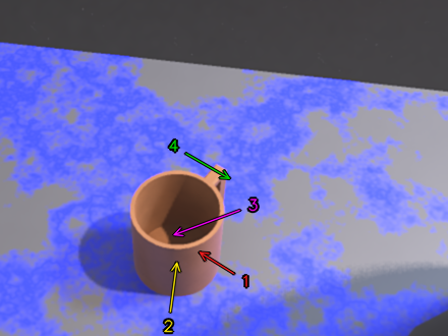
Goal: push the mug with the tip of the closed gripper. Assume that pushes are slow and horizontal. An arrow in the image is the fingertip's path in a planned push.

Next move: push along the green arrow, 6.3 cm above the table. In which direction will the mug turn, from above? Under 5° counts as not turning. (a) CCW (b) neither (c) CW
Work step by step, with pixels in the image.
The push goes from [185, 153] to [229, 178].
In the image, it goes mostly right.
The center of mass is at [180, 234]. Projected to the push's height, it's at [181, 217].
The push's line passes above the center of mass.
Pushing right, above the center of mass, turns it clockwise.
Answer: c
